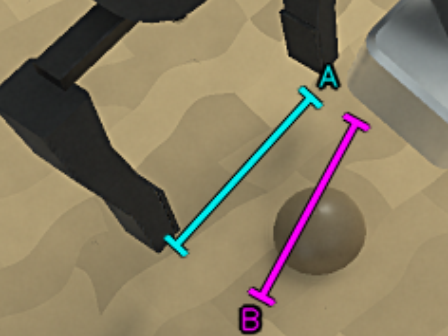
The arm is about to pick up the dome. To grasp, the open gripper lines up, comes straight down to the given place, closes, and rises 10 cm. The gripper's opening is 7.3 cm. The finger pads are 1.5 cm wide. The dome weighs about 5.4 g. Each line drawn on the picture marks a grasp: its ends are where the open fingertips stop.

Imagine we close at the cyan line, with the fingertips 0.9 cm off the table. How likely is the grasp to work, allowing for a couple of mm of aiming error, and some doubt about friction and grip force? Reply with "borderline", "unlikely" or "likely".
unlikely
